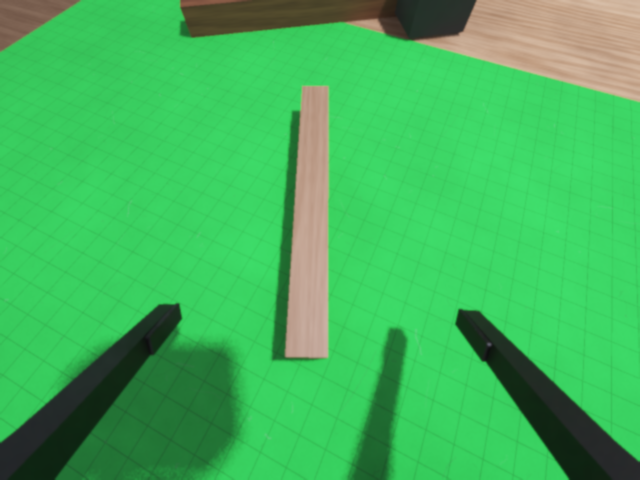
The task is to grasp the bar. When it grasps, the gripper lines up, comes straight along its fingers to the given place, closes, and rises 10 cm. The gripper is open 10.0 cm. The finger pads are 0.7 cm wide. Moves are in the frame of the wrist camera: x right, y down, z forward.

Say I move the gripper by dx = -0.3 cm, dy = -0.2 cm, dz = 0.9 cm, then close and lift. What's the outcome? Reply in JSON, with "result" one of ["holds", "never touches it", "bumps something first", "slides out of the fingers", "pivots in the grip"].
{"result": "never touches it"}

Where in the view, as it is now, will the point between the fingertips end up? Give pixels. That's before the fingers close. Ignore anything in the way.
[311, 302]

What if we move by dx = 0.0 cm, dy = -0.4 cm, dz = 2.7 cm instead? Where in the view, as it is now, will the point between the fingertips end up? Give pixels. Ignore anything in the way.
[319, 289]

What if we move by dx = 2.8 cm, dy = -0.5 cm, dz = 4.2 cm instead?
[373, 281]

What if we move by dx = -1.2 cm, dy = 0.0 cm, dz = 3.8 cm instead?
[294, 293]

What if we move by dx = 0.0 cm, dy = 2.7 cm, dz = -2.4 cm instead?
[318, 434]

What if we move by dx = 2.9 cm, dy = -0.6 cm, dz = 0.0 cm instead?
[399, 296]

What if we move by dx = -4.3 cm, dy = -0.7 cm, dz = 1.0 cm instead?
[210, 289]
